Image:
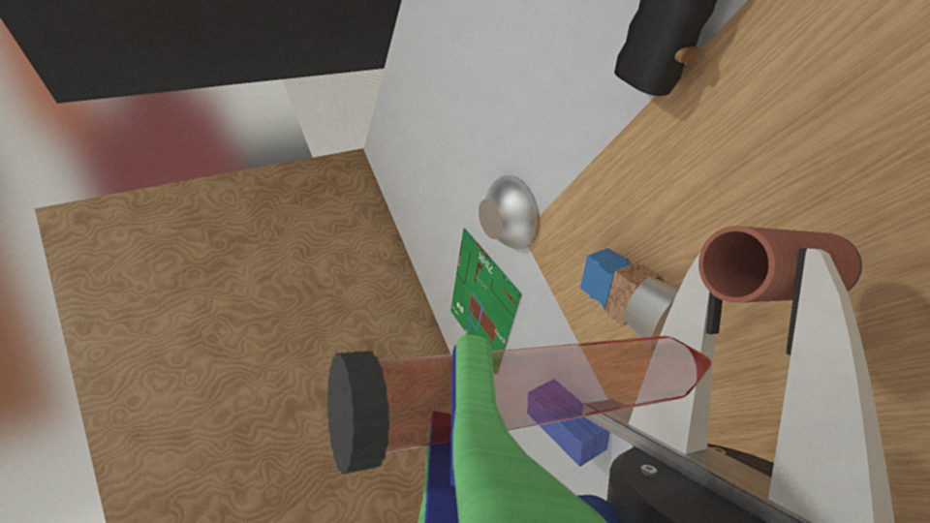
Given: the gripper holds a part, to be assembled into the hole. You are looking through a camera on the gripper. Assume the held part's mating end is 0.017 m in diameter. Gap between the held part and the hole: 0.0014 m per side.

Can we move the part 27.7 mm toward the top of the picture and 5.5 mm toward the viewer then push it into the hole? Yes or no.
Yes. It's already straight, so go ahead.

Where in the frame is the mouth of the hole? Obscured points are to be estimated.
(733, 264)

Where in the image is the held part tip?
(704, 362)

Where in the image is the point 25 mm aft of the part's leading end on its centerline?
(642, 370)

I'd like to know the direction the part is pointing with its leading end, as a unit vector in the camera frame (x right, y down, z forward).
[0.89, 0.02, 0.45]

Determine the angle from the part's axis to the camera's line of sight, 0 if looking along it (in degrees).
36.0

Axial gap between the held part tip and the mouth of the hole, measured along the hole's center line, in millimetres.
11.7 mm

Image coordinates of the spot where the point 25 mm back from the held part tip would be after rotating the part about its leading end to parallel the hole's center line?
(642, 370)

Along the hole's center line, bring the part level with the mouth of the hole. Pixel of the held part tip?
(729, 358)
